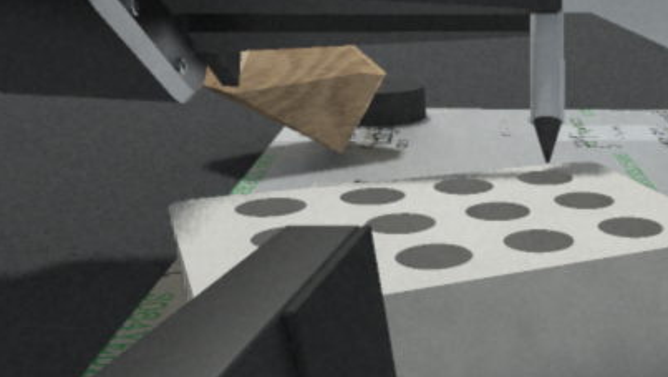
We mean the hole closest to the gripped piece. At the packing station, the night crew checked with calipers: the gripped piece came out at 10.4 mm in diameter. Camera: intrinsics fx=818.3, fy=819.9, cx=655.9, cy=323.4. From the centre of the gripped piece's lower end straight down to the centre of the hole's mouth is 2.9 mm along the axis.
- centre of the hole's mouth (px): (545, 177)
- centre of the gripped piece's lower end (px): (547, 163)
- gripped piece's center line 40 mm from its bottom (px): (546, 40)
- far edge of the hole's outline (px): (545, 170)
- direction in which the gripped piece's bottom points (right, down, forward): [0.03, 0.99, -0.16]
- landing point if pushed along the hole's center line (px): (547, 172)
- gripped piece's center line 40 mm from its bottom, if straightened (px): (546, 23)
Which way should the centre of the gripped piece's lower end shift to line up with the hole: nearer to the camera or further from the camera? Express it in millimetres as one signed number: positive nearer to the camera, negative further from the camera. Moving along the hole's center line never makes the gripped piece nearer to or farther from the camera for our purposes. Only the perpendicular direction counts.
6.1
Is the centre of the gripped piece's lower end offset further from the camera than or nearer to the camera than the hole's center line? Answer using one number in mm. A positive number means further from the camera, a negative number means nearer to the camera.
6.1
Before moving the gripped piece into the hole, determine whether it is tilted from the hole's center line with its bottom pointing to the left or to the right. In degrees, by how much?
left, 0.2°
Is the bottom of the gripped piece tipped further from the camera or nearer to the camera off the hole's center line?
nearer
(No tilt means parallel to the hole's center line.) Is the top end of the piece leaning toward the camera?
No
